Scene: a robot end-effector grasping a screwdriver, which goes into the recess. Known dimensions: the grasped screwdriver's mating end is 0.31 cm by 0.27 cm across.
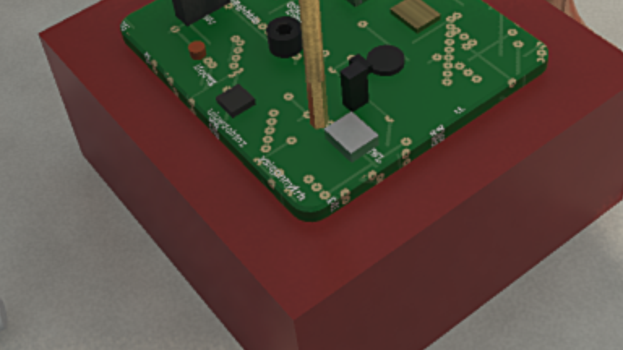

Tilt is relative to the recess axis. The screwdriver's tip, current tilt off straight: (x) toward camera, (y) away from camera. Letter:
x
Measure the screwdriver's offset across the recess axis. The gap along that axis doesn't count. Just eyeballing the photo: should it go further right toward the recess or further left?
It should go further left.
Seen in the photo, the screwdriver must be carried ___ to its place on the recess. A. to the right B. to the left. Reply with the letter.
B
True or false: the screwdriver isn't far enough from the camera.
True
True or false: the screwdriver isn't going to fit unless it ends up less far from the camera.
False
